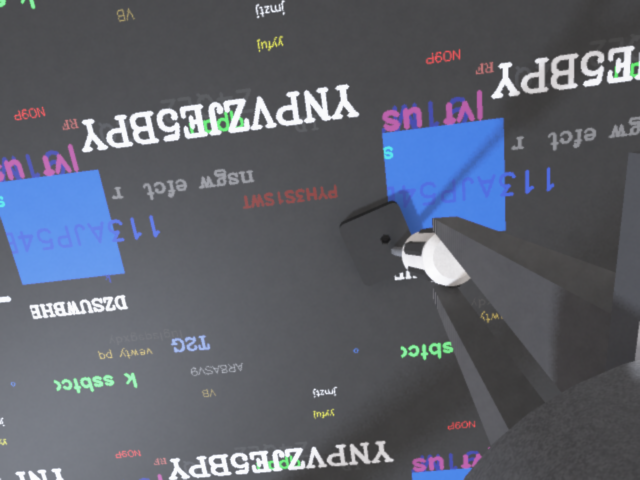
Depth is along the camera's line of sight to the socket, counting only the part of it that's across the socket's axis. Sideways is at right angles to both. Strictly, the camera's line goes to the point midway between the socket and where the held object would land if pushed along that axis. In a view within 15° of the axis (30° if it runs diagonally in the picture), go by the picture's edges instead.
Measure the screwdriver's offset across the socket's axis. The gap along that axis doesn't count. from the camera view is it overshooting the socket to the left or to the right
to the right
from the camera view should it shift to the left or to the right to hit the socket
to the left
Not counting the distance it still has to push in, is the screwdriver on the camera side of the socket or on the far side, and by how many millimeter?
On the far side, 8.6 mm.
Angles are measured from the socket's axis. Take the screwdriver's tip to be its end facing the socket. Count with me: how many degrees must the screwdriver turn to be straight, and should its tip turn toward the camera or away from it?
13 degrees, toward the camera.
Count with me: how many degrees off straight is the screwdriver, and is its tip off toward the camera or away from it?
13 degrees, away from the camera.
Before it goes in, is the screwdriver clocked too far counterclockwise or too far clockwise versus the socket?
clockwise
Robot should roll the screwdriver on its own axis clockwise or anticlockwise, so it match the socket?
anticlockwise
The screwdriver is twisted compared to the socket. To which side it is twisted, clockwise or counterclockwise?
Clockwise
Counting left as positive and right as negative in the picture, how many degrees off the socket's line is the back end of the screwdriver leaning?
-10°
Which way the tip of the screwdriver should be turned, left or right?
It should be turned to the right.
